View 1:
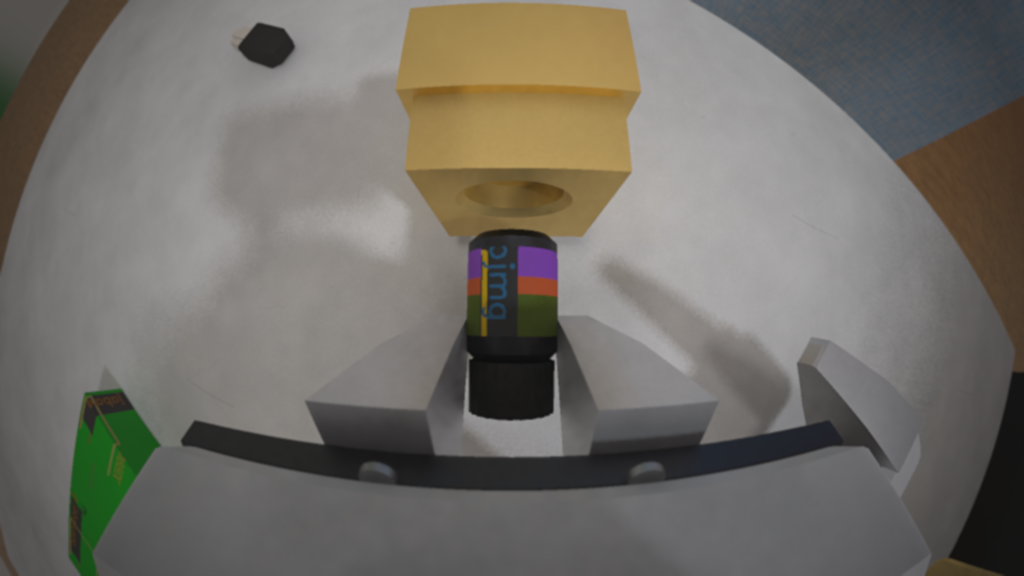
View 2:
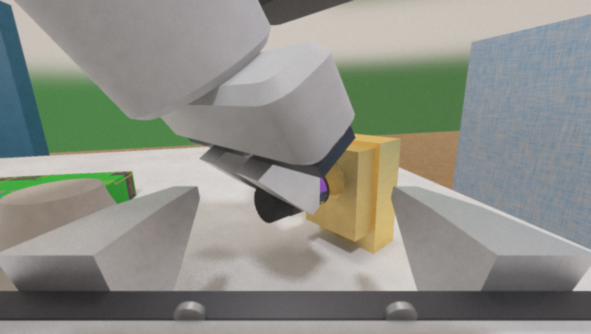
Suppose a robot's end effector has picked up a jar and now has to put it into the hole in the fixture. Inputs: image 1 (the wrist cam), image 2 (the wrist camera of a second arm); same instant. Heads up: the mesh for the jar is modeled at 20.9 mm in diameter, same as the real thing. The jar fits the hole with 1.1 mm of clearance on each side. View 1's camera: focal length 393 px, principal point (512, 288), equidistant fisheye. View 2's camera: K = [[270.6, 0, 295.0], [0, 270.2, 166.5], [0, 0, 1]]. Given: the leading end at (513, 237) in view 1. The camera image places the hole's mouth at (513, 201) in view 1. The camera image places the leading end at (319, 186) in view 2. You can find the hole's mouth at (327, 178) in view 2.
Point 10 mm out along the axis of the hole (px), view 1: (513, 243)
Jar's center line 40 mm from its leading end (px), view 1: (511, 408)
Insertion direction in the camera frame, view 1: [0.00, -1.00, 0.10]
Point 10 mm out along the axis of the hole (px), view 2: (316, 182)
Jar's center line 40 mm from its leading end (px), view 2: (265, 204)
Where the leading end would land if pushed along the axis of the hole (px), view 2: (327, 183)
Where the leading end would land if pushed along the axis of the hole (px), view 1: (513, 206)
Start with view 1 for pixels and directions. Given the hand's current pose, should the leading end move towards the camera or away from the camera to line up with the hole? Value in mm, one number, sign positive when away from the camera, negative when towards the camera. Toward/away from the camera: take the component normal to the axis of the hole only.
-3.5
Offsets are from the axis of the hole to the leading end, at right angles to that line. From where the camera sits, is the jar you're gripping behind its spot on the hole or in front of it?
Behind
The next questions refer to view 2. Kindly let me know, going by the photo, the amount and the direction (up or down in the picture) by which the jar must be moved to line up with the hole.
Up, 3.1 mm
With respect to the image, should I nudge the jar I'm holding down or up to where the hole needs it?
up
